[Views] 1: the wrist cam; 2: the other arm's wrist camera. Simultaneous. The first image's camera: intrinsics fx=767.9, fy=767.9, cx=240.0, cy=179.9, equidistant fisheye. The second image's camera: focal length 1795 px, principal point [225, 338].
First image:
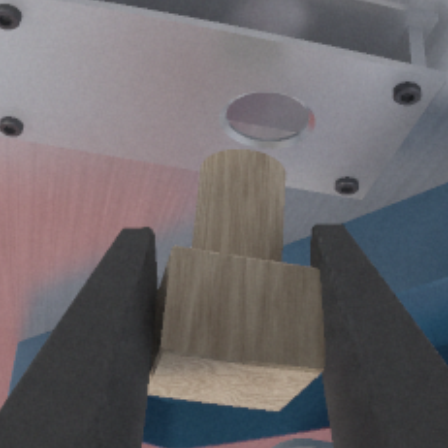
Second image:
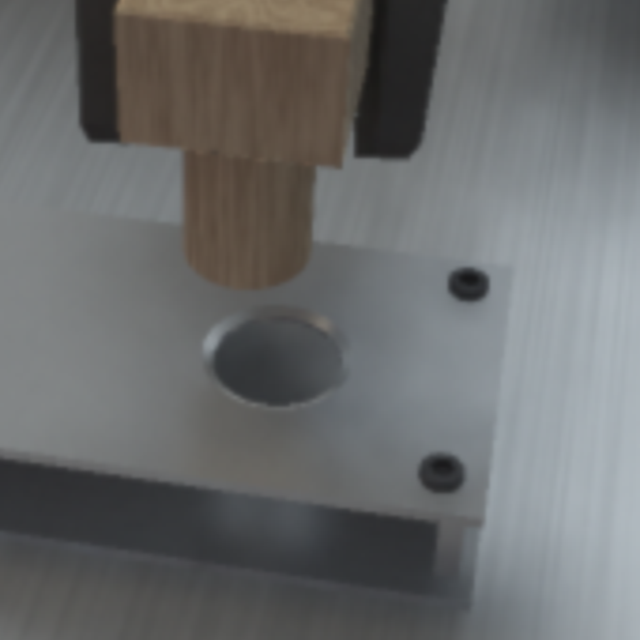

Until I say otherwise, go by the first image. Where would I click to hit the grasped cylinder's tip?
[242, 173]
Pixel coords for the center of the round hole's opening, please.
[267, 121]
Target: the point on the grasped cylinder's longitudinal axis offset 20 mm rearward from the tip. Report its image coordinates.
[235, 274]
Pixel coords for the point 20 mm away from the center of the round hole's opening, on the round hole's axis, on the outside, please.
[261, 211]
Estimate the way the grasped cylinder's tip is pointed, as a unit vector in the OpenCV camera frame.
[0.07, -0.85, 0.53]
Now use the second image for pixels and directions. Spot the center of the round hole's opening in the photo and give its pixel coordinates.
[277, 355]
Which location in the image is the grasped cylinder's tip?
[247, 247]
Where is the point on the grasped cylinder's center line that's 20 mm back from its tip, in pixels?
[249, 110]
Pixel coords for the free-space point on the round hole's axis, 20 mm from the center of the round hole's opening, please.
[281, 230]
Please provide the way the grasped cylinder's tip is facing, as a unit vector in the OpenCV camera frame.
[-0.01, 0.73, 0.68]
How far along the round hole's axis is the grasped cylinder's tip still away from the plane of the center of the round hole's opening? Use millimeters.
14.5 mm
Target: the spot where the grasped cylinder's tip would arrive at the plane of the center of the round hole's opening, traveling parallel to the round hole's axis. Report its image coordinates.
[245, 336]
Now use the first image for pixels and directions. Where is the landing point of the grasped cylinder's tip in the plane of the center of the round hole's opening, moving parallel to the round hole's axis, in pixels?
[247, 109]
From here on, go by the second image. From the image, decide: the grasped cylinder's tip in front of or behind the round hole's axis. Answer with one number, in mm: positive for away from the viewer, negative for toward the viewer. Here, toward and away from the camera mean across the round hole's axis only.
3.4
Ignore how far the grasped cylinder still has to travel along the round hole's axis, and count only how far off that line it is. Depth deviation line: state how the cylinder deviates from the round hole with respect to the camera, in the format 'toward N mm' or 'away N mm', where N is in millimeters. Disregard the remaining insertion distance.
away 3.4 mm
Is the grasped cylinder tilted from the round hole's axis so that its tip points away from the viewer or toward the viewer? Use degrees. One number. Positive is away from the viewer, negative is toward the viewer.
0
